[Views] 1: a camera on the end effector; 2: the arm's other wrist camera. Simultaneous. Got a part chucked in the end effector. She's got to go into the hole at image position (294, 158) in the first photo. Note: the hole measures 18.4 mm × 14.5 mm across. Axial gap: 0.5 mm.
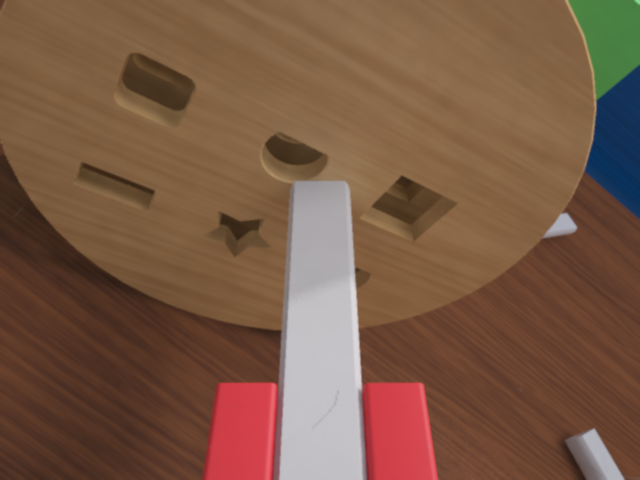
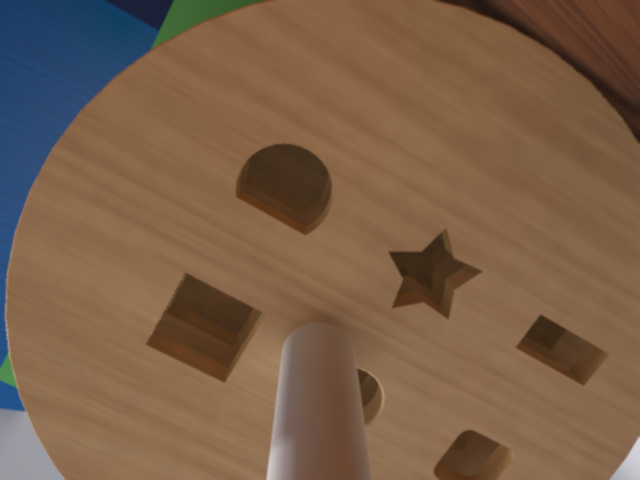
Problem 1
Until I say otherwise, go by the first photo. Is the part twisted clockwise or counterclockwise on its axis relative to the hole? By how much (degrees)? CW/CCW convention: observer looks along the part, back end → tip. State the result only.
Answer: Counterclockwise, 31 degrees

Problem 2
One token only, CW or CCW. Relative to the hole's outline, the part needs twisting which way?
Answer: CW

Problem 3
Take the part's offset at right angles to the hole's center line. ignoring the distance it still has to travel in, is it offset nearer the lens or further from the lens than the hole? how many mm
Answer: further from the lens, 12.9 mm

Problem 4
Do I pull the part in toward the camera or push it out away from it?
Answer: Pull it in toward the camera, 12.9 mm.

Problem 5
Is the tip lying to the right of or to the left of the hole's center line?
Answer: Right

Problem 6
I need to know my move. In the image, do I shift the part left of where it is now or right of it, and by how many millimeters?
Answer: Left of it, 7.8 mm

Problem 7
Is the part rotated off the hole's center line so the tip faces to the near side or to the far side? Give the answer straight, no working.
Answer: Far side

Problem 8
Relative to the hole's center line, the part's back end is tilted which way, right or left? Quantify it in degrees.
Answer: Right, 1 degree

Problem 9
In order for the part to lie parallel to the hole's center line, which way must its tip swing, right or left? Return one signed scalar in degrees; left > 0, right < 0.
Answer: -1
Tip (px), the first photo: (319, 194)
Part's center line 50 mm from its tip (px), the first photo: (319, 340)
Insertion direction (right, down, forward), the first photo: [0.02, -0.76, 0.65]
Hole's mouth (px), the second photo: (346, 400)
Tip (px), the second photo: (318, 354)
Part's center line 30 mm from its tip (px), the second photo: (319, 440)
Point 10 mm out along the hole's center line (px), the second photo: (350, 425)
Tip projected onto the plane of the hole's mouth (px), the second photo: (318, 353)
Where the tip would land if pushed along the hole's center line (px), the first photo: (320, 193)
